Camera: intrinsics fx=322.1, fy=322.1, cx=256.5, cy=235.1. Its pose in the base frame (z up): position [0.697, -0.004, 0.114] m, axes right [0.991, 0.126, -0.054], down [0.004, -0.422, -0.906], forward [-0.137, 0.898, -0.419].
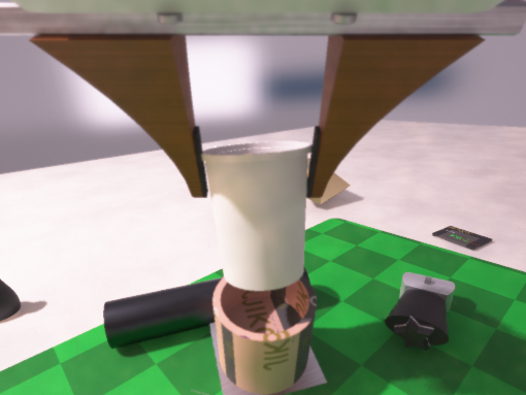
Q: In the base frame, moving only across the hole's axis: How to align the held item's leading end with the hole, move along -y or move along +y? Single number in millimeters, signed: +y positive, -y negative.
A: -6
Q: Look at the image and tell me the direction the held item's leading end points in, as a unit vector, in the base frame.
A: [0.02, -0.07, -1.00]
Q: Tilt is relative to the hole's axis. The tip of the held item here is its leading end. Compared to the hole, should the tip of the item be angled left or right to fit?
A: Left.
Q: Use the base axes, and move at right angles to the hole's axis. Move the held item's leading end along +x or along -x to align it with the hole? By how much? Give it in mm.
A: +x, 1 mm
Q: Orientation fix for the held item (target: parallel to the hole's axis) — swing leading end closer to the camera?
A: No
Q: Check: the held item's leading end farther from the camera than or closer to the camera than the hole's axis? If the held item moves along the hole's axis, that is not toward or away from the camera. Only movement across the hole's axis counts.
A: Farther
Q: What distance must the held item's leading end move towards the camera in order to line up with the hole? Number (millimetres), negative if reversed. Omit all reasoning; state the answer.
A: 6
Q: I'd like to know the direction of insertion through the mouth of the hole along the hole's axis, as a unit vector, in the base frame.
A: [-0.08, 0.19, -0.98]
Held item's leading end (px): (263, 270)
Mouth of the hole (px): (264, 296)
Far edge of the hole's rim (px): (265, 267)
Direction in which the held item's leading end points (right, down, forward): [0.07, 0.93, 0.36]
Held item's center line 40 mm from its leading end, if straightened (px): (265, 176)
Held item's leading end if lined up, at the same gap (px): (265, 280)
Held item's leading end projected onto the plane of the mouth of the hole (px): (263, 286)
